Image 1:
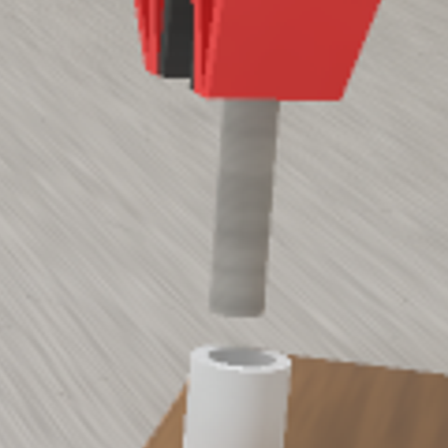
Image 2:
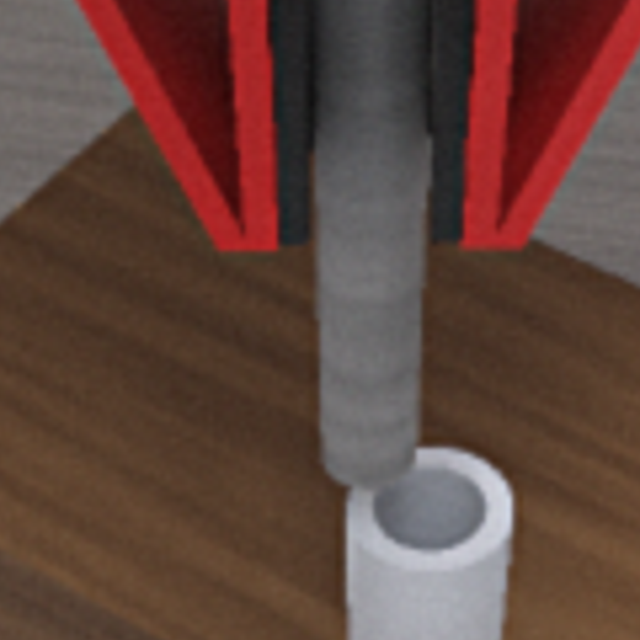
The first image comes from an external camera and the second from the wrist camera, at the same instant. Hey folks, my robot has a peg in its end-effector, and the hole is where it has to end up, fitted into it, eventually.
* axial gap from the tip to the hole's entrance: 4.0 mm
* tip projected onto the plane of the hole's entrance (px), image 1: (232, 347)
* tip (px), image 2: (369, 453)
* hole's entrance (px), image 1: (241, 357)
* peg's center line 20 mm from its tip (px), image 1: (249, 122)
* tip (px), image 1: (236, 310)
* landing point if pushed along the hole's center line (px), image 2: (368, 497)
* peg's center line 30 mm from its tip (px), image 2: (371, 30)
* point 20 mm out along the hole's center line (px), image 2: (441, 257)

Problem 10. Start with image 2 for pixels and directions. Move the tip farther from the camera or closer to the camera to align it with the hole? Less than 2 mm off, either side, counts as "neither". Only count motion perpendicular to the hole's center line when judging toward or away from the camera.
neither
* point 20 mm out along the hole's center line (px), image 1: (259, 169)
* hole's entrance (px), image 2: (429, 507)
